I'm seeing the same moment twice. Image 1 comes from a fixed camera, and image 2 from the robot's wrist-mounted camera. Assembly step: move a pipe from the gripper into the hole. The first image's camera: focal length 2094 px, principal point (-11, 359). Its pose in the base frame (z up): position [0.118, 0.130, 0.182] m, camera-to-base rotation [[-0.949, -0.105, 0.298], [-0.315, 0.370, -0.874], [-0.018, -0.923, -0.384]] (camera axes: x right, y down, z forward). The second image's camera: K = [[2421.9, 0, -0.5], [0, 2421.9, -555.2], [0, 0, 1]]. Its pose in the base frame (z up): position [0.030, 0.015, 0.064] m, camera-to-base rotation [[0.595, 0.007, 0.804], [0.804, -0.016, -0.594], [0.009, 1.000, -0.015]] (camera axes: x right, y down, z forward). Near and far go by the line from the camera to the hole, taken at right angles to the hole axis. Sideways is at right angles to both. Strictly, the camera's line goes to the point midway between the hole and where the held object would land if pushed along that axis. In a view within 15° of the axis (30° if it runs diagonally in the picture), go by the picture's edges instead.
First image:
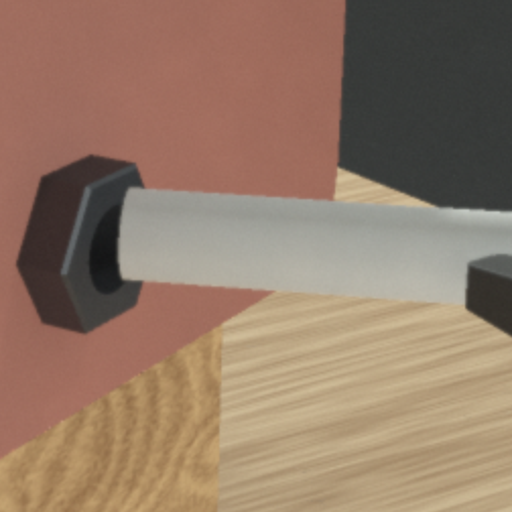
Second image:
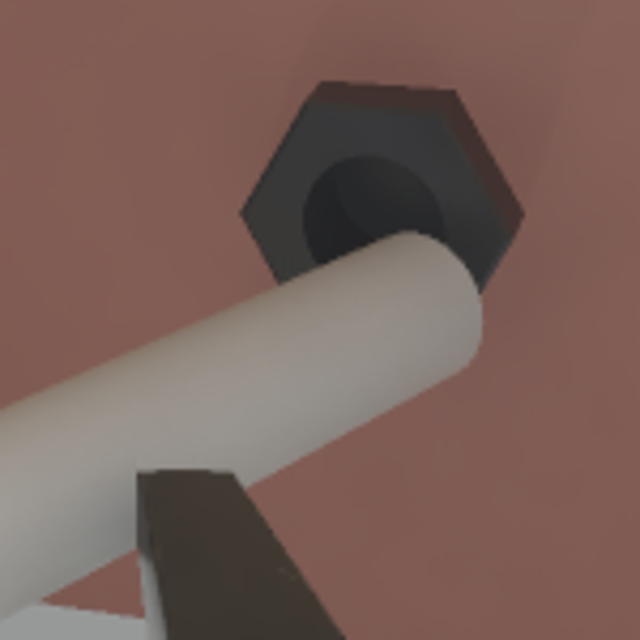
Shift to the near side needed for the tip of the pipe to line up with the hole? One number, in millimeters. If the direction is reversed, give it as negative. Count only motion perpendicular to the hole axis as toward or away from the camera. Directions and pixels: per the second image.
1
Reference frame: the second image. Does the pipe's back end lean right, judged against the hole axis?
no
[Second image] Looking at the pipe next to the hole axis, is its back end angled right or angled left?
left
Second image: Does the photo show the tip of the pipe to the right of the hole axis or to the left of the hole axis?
right
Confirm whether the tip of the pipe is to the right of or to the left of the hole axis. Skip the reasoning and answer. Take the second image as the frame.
right
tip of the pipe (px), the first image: (127, 233)
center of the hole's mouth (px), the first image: (114, 249)
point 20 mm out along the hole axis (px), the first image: (294, 288)
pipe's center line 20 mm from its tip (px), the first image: (337, 248)
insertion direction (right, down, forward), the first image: [-0.81, -0.21, 0.55]
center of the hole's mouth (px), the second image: (373, 227)
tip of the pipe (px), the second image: (420, 305)
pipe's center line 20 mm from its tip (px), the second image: (233, 397)
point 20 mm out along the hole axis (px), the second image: (310, 332)
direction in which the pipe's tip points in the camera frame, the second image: [0.65, 0.01, 0.76]
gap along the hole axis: 4 mm
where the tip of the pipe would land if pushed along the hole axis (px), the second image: (429, 285)
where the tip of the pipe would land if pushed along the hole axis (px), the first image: (94, 226)
